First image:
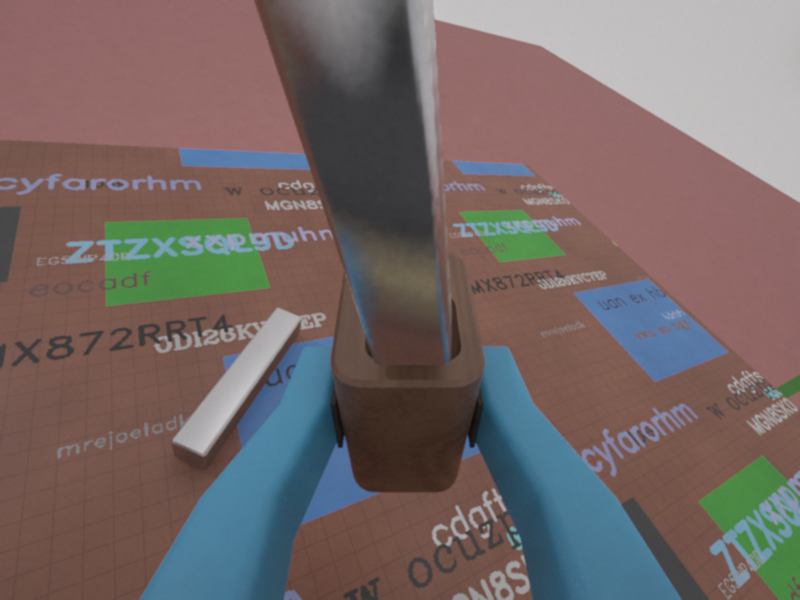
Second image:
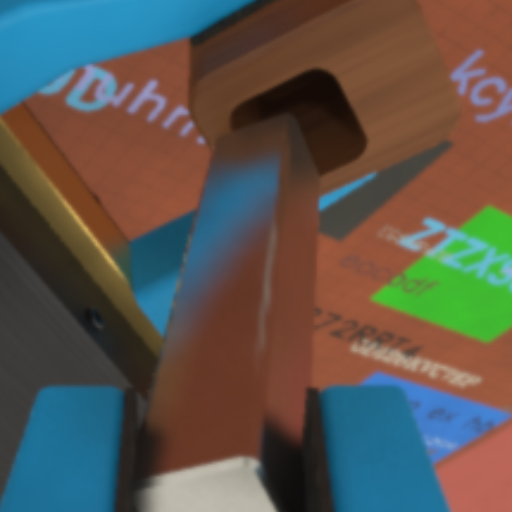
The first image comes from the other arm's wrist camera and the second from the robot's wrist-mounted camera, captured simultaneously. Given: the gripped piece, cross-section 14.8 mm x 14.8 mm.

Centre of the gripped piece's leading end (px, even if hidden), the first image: (414, 334)
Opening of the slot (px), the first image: (412, 324)
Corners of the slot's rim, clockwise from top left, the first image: (369, 292), (453, 292), (463, 361), (363, 361)
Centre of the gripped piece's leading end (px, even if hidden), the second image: (267, 160)
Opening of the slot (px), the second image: (298, 132)
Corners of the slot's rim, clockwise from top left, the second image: (220, 113), (327, 59), (375, 151), (273, 198)
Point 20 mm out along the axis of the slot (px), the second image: (308, 198)
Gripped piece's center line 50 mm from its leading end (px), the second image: (241, 338)
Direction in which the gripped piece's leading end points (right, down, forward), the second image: [0.12, -0.55, 0.83]
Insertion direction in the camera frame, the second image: [0.00, -0.62, 0.78]
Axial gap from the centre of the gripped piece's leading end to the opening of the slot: 4.0 mm
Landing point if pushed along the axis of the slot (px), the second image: (266, 148)
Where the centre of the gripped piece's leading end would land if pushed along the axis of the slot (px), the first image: (413, 347)

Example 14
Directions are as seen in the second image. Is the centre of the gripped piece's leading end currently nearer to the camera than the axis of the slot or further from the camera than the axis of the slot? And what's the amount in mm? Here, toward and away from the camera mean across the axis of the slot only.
Further, 2.3 mm

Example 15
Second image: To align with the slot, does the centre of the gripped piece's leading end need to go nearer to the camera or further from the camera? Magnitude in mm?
Nearer, 2.3 mm

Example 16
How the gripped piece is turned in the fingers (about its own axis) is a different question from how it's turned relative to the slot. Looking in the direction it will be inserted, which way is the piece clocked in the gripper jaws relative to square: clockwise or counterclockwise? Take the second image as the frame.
Counterclockwise

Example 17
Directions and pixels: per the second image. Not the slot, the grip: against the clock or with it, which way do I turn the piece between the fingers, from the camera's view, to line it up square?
with

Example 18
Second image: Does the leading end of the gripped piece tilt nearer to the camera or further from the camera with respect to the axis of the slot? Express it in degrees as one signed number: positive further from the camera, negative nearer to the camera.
5.9

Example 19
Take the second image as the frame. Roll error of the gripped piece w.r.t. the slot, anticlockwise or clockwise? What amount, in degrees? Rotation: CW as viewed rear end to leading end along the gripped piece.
Clockwise, 5.4 degrees
